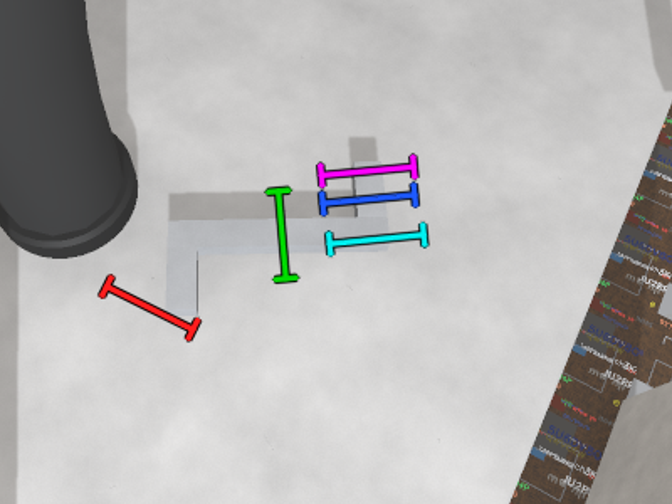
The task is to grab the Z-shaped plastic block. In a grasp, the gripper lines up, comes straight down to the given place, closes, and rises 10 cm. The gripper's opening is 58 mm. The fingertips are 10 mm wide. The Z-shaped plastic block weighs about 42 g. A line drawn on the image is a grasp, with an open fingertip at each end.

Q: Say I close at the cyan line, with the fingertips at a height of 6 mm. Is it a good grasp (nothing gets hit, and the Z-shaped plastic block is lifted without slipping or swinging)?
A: No.
